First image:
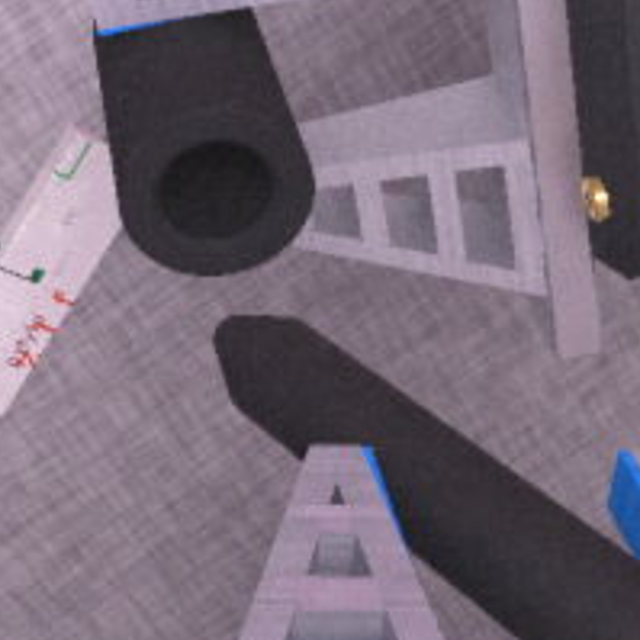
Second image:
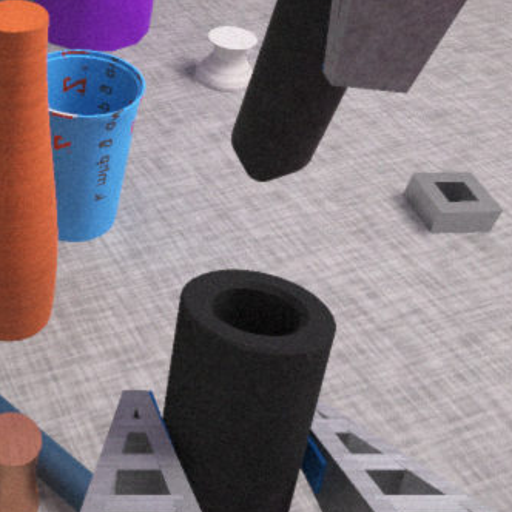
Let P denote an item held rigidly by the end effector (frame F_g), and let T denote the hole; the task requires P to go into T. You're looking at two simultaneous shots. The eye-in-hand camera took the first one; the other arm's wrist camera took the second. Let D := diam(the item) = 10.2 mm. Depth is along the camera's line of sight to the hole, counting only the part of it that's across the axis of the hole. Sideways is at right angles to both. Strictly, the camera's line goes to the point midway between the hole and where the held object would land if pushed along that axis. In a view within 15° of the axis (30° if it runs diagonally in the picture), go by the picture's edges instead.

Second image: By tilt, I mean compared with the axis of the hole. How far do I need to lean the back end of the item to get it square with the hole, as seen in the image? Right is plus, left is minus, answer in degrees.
-8°

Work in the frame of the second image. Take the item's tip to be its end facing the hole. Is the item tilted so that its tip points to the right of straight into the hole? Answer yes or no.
no

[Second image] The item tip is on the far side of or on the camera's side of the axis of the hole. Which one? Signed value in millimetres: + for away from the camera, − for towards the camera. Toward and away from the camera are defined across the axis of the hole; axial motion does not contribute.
1

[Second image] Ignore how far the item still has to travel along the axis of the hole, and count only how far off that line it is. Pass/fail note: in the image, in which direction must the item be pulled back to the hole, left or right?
Right

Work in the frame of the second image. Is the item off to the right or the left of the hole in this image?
The left

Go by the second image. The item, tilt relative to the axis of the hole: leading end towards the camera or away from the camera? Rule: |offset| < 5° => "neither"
Away

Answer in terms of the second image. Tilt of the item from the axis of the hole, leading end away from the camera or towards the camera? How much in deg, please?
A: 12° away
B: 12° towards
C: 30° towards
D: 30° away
D
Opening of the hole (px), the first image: [216, 196]
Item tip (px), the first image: [229, 333]
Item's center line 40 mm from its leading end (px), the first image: [569, 593]
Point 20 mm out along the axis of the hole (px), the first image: [245, 306]
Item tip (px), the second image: [260, 170]
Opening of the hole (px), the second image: [256, 306]
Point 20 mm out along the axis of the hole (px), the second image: [281, 181]
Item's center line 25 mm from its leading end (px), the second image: [316, 36]
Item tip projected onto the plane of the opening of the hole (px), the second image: [236, 298]
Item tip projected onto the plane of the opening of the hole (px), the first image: [201, 216]

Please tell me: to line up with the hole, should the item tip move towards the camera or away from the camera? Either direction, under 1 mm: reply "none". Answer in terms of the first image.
Towards
